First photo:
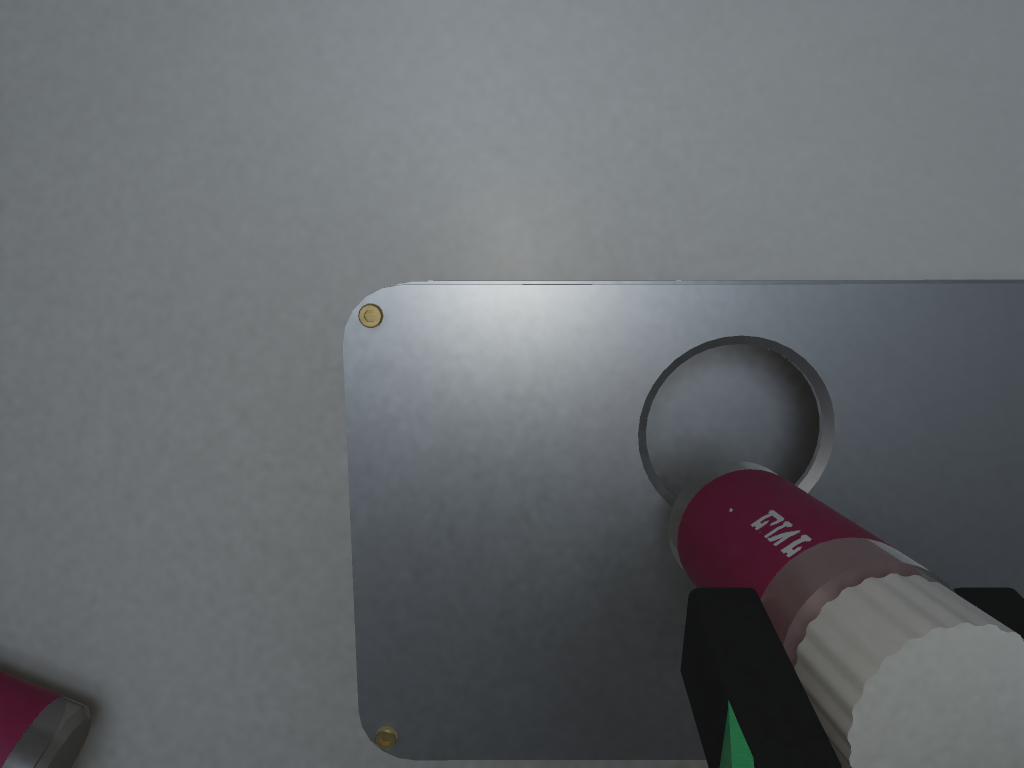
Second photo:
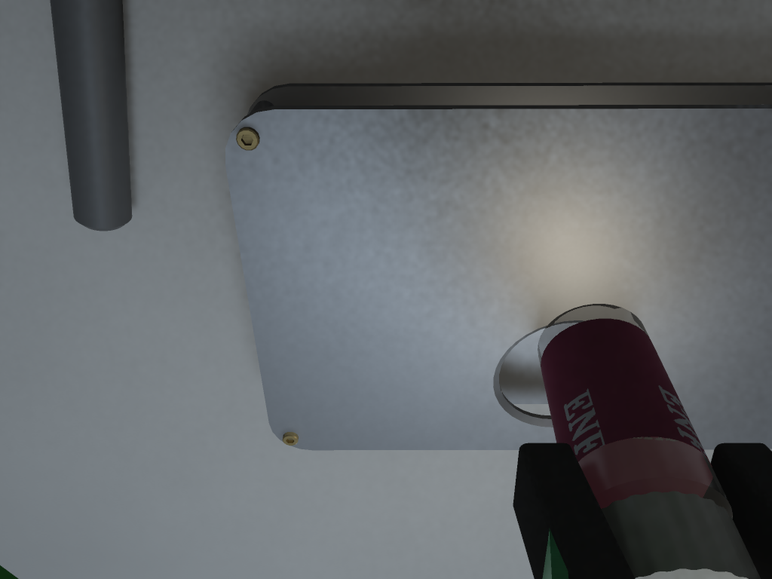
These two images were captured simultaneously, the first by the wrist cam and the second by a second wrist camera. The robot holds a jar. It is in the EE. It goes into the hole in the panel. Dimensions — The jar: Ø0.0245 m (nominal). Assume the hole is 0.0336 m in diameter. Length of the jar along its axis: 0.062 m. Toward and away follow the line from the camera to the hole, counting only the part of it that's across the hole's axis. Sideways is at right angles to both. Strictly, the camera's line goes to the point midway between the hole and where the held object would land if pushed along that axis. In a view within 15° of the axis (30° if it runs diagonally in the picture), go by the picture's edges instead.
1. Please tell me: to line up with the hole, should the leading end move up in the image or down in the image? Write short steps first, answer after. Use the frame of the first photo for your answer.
Leading end at (729, 522), hole at (736, 433)
Gap along the axis ≈ 4.5 mm
Pushed straight in, it lands at (722, 513)
Its miss has a component of 80.4 px down in the image
Scale that way ≈ 5.06 px/mm
Offset = 80.4 / 5.06 = 15.9 mm
Final answer: Up
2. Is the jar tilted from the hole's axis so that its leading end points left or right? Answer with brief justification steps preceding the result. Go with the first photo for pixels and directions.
Leading end at (729, 522)
50 mm back along its center line: (888, 666)
If it were straight, that would be at (852, 674)
The difference has a component of 36.3 px right
At about 8.39 px/mm, that's 36.3 / 8.39 = 4.3 mm
Its rear end leans asin(4.3 / 50) = 5° that way, so its leading end points left
Final answer: Left
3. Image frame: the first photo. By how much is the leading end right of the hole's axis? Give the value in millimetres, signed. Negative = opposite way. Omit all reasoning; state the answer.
-1.8
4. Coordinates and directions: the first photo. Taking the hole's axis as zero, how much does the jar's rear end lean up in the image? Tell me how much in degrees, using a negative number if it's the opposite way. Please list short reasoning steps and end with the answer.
Leading end at (729, 522)
50 mm back along its center line: (888, 666)
If it were straight, that would be at (852, 674)
The difference has a component of 6.8 px up in the image
At about 7.72 px/mm, that's 6.8 / 7.72 = 0.9 mm
Its rear end leans asin(0.9 / 50) = 1° that way, so its leading end points down in the image
Final answer: +1
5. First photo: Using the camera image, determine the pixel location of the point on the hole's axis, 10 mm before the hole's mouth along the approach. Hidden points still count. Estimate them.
(753, 447)
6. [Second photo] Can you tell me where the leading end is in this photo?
(589, 340)
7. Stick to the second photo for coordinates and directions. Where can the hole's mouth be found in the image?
(564, 377)
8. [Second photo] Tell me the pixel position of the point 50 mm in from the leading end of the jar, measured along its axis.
(656, 536)
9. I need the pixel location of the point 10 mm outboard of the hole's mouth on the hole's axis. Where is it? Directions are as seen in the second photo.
(575, 405)
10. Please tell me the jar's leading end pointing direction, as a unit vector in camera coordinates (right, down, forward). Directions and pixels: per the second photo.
[0.09, -0.56, 0.82]
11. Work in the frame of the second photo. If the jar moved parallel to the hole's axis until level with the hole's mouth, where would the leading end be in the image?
(583, 329)
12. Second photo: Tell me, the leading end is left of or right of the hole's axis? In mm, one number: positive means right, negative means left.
+9.0
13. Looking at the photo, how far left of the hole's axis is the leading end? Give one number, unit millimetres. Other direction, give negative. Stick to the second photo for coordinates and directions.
-9.0
